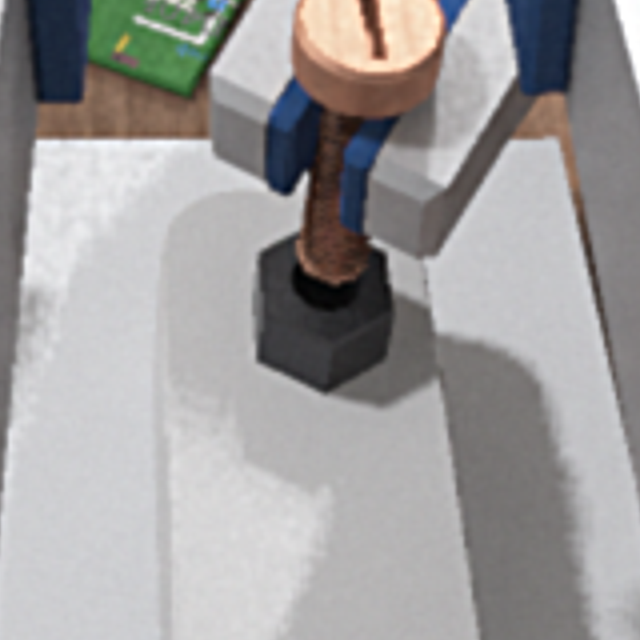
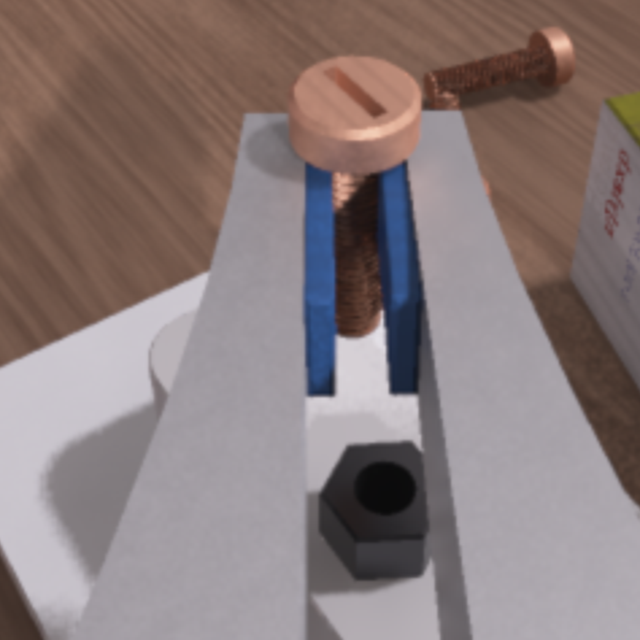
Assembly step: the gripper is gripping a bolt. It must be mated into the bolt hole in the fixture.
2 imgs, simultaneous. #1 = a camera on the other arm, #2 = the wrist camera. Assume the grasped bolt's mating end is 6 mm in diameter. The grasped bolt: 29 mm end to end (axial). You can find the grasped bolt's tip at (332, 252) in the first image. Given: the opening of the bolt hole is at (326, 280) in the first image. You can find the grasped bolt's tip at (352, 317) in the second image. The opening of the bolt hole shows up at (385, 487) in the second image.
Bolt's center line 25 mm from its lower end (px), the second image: (354, 124)
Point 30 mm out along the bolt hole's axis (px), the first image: (361, 62)
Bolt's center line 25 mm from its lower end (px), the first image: (366, 50)
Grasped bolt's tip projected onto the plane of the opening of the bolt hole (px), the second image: (351, 420)
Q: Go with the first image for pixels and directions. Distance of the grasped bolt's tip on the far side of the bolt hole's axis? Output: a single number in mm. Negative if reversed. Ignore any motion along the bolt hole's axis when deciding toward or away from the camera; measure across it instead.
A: -9.2
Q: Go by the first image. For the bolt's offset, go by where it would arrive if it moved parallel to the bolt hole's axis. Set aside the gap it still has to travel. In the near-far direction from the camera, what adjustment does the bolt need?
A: Move it farther from the camera.
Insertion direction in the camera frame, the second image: [0.00, 0.75, 0.66]
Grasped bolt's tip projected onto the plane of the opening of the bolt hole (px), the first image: (313, 367)
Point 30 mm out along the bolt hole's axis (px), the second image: (393, 290)
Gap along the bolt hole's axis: 16.8 mm
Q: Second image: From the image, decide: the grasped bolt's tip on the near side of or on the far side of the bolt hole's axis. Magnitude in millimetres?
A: Far side, 8.4 mm
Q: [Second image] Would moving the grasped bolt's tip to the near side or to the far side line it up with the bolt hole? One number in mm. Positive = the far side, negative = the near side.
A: -8.4
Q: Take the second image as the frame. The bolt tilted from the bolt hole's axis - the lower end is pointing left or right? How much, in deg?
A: 0°
